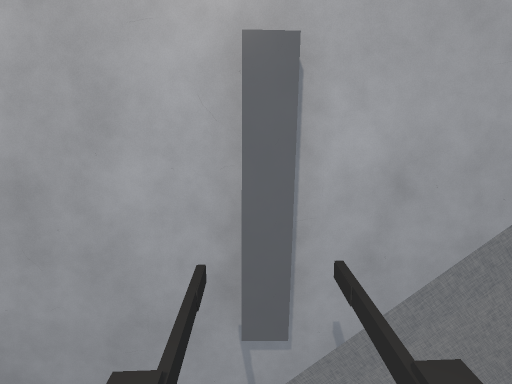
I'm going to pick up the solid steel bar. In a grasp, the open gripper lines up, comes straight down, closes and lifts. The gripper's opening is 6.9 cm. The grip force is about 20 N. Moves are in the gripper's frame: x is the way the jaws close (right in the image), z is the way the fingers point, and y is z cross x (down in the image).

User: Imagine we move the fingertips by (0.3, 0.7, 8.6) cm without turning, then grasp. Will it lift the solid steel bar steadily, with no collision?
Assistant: No.
